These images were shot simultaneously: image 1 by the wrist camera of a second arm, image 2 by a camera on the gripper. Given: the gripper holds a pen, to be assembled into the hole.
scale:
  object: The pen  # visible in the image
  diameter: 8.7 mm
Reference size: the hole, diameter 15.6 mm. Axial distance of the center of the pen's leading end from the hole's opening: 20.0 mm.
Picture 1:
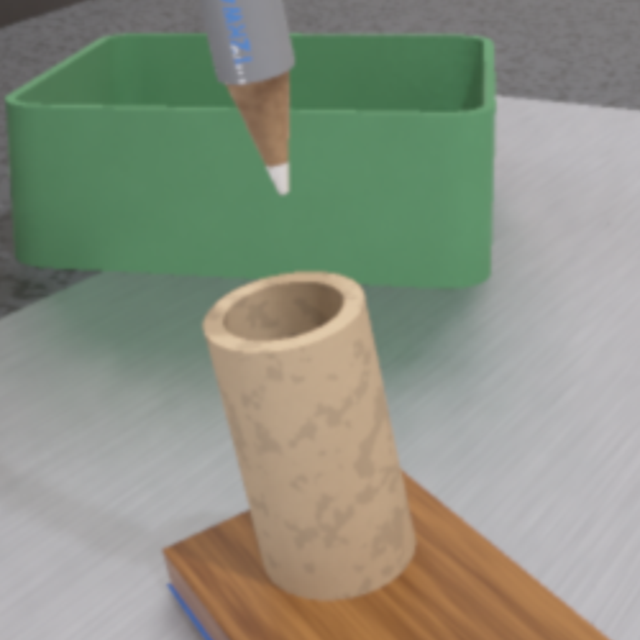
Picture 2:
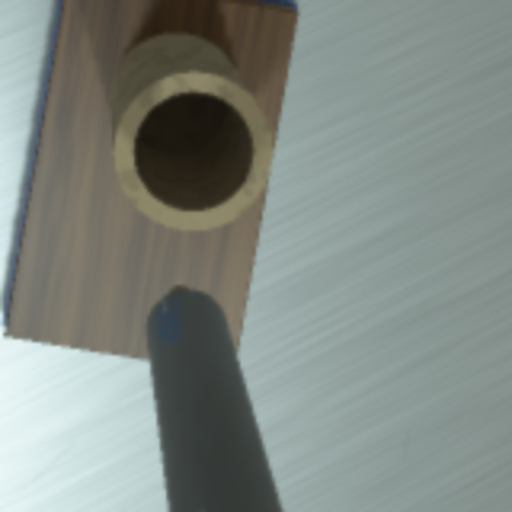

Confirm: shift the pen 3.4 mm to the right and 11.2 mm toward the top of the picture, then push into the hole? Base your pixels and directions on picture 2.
Yes. It's already straight, so go ahead.
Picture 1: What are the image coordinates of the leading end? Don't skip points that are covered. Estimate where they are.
(283, 192)
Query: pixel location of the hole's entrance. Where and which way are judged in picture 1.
(283, 310)
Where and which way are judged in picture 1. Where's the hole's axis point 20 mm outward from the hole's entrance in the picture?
(249, 165)
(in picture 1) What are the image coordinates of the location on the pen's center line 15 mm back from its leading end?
(255, 68)
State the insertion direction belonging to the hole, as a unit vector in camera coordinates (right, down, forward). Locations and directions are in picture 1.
[0.24, 0.92, 0.30]
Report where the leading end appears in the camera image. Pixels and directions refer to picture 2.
(177, 286)
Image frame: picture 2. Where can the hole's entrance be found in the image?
(193, 151)
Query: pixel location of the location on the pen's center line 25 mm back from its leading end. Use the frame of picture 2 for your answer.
(194, 364)
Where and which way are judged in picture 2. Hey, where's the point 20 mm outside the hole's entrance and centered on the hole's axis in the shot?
(206, 189)
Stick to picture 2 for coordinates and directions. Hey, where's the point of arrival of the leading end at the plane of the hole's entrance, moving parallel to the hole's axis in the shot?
(167, 238)
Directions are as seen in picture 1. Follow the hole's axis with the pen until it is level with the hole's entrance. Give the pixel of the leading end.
(318, 346)
